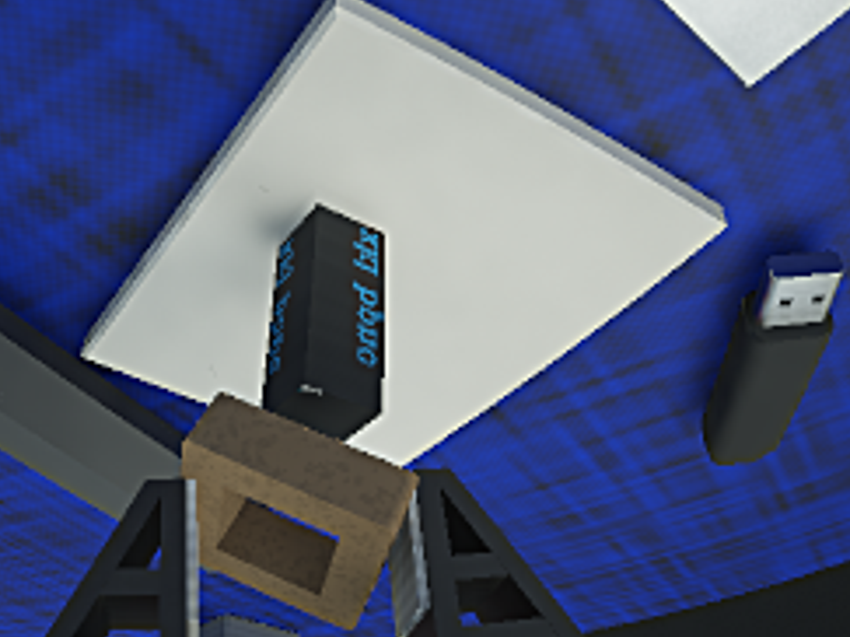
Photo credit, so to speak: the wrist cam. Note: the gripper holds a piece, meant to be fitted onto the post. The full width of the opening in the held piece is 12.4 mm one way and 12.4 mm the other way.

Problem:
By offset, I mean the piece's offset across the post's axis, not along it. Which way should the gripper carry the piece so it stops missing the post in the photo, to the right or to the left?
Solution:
It should carry it to the right.
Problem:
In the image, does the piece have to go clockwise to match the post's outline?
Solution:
Yes.
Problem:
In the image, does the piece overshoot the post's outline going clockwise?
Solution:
No.
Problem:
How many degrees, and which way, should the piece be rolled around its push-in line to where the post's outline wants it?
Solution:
26° clockwise.
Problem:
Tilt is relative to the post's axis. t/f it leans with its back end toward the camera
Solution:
true
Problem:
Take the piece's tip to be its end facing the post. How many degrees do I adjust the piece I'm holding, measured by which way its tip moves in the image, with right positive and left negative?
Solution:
-20°
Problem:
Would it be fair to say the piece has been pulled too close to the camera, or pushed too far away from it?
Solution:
pulled
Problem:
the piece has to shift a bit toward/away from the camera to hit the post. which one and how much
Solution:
away, 4.0 mm
